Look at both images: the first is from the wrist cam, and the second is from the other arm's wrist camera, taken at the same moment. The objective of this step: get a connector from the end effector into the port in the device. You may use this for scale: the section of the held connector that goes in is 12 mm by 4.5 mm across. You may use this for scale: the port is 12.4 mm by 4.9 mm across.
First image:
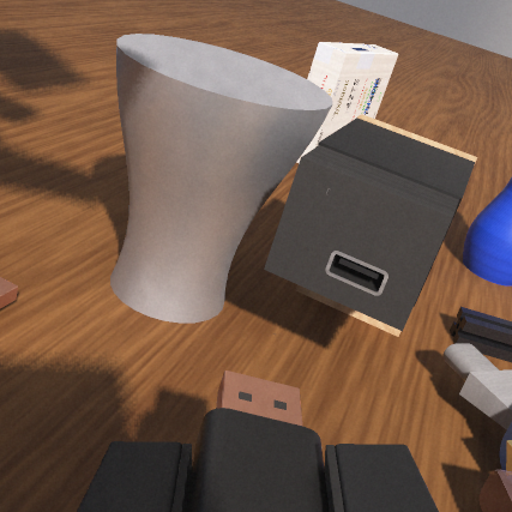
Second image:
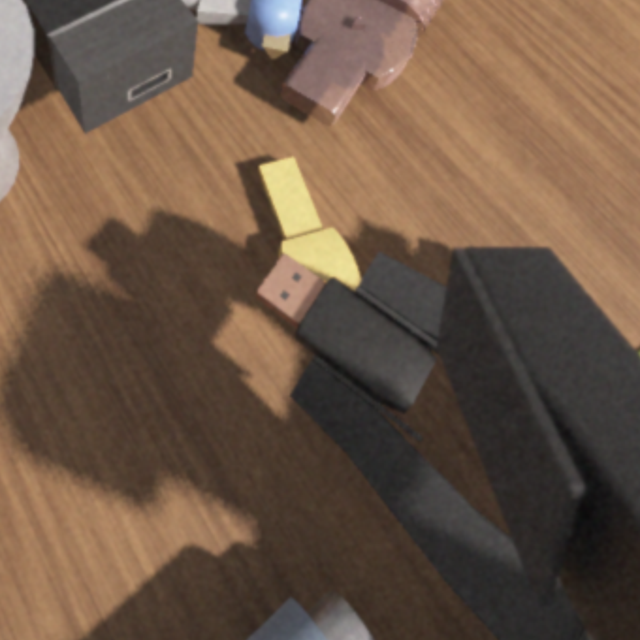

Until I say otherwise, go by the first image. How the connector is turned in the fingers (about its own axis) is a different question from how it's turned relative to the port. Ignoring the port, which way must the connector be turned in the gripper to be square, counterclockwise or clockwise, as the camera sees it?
It must be turned counterclockwise in the gripper.

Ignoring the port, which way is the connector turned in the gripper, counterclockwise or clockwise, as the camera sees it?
It's turned clockwise in the gripper.

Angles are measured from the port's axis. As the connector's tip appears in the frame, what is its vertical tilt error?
Tip tilted up

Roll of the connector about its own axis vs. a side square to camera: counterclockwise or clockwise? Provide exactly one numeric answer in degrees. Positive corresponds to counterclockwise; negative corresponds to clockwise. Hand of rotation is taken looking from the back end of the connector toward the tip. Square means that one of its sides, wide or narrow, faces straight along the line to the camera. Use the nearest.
-15.6

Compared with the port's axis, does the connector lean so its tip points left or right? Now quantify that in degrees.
20.4 degrees left

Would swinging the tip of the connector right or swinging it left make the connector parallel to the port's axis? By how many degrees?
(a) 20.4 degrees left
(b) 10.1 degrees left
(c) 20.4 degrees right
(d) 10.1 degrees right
c

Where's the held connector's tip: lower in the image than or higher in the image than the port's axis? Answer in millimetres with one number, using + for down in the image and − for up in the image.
-2.7

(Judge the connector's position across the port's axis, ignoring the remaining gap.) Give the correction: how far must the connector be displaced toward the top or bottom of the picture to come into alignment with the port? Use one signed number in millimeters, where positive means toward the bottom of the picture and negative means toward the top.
+2.7 mm
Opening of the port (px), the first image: (356, 273)
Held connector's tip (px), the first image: (258, 390)
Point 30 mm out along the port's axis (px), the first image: (321, 326)
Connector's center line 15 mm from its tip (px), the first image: (258, 456)
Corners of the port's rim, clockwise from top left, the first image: (335, 253), (385, 274), (377, 292), (328, 271)
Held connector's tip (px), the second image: (269, 274)
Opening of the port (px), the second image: (149, 84)
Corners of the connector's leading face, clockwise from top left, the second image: (284, 251), (282, 257), (254, 297), (256, 291)
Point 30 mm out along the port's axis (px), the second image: (208, 171)
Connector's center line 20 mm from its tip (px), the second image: (342, 327)
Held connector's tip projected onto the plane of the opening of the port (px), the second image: (142, 85)
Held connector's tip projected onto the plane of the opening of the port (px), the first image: (349, 261)

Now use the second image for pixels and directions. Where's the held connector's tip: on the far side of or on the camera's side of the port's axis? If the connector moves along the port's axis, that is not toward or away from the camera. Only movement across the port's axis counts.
Camera's side
